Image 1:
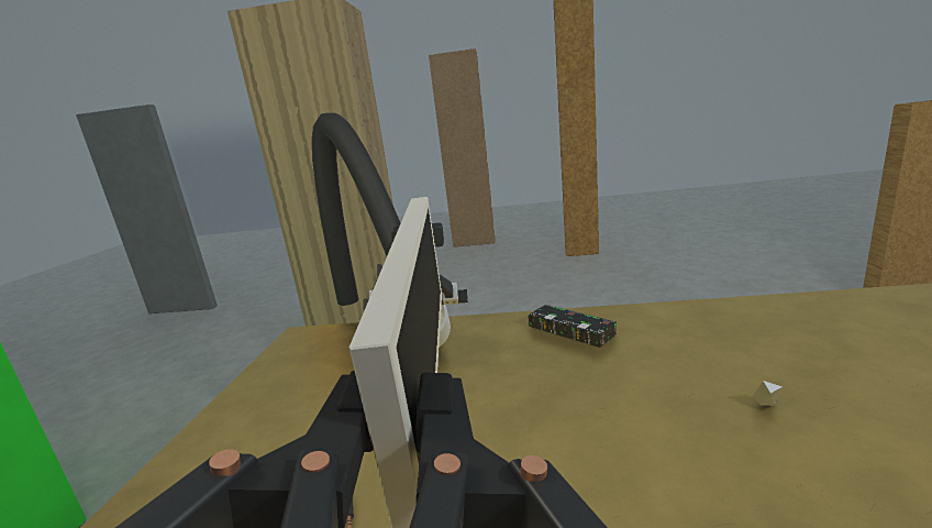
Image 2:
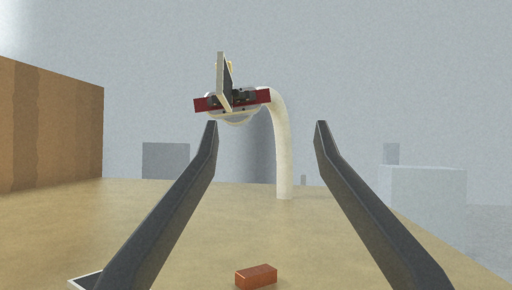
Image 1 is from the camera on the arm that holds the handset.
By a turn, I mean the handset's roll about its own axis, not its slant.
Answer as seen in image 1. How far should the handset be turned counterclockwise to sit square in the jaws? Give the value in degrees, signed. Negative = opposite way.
-10
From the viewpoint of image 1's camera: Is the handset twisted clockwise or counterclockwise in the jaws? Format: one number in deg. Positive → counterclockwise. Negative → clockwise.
10
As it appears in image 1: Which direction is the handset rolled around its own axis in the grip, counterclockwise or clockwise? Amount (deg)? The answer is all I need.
10 deg counterclockwise
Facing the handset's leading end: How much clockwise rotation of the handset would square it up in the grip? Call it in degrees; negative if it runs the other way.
-10
